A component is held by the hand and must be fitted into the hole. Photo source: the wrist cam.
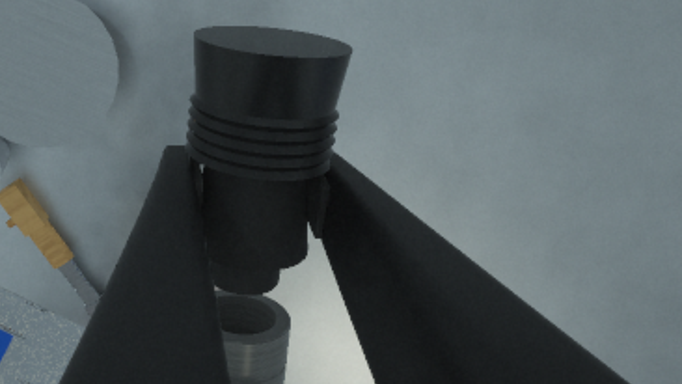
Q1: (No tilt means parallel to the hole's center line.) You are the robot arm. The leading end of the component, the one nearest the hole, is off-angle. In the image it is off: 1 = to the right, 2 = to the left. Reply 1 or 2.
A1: 2
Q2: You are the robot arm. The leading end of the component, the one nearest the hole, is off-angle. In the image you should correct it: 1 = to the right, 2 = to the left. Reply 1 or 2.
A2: 1
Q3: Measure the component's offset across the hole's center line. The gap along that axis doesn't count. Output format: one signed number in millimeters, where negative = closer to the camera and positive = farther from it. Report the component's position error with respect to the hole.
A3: -4.0
